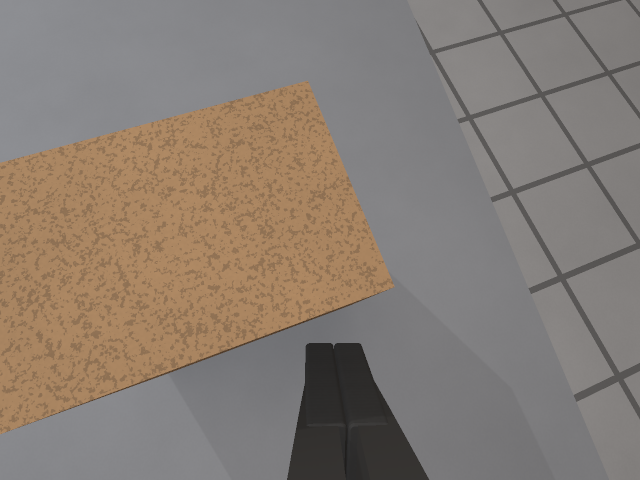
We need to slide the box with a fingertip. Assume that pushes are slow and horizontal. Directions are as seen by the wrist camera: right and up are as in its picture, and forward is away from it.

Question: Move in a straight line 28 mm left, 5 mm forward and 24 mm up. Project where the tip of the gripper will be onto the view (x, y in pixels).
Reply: (260, 298)

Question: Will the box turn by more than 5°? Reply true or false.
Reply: false
